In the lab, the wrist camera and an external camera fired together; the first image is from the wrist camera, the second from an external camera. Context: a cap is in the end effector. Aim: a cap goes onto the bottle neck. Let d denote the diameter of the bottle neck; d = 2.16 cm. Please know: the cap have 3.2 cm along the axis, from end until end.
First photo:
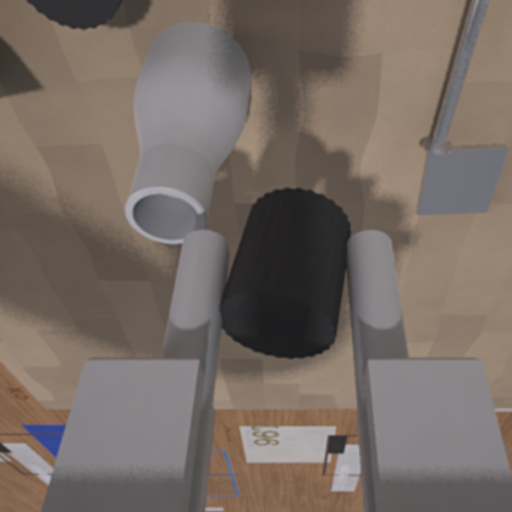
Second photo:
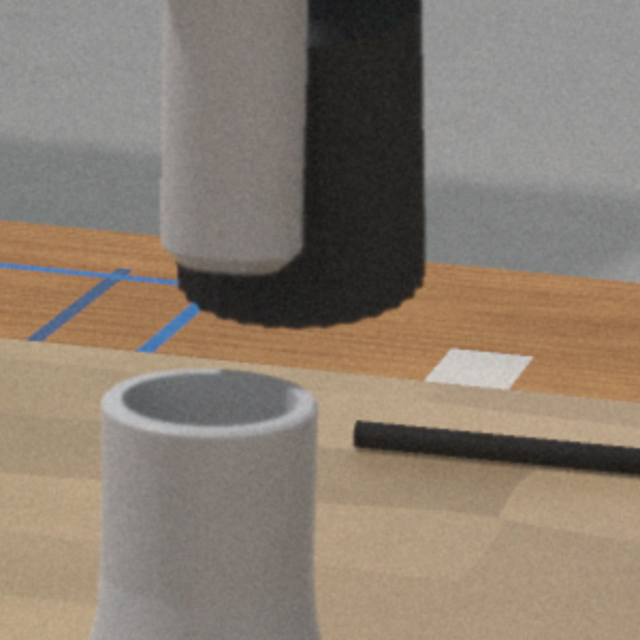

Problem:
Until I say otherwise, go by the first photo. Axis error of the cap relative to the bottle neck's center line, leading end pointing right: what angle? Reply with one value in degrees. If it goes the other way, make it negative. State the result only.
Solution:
+10

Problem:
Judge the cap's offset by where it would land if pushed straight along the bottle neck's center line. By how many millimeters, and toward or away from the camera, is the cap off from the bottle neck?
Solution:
6.6 mm toward the camera.

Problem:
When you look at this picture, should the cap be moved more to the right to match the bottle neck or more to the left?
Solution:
left
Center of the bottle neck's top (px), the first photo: (166, 218)
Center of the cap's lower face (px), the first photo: (299, 226)
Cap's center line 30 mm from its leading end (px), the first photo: (277, 321)
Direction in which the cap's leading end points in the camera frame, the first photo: [0.17, -0.76, 0.63]
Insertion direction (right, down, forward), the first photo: [0.00, -0.77, 0.64]
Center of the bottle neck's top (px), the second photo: (210, 399)
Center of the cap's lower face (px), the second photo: (301, 275)
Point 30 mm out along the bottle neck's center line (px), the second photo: (215, 105)
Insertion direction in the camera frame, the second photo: [-0.03, 0.96, 0.29]
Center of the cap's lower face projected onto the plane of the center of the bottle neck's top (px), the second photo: (300, 306)
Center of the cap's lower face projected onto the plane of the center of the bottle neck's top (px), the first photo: (299, 216)

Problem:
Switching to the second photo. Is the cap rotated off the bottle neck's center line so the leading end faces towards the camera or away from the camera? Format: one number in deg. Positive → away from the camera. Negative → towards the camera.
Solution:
+9

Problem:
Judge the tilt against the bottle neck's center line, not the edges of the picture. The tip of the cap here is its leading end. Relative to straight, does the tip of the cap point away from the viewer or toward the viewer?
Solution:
away
